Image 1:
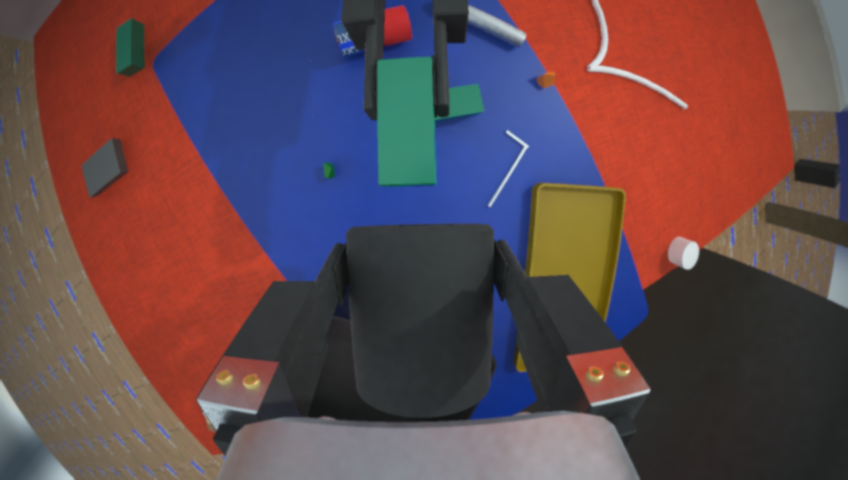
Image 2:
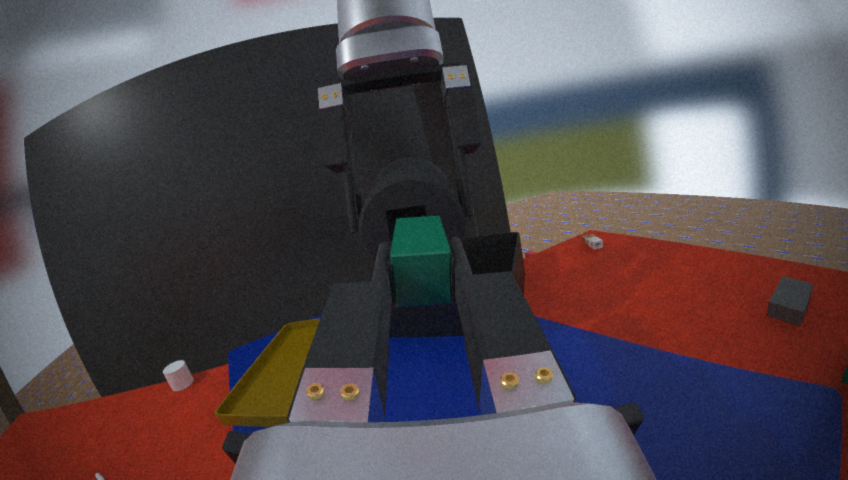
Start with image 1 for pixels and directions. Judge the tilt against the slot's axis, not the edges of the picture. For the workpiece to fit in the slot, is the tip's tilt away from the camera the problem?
Yes

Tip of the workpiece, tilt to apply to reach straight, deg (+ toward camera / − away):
4.2°

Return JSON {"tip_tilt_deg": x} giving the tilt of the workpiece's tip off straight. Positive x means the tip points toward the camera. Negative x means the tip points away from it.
{"tip_tilt_deg": -4.2}

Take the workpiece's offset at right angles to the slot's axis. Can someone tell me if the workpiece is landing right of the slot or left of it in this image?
It's landing left of it.

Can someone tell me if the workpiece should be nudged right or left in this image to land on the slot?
It should be nudged right.

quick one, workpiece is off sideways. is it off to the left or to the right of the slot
to the left
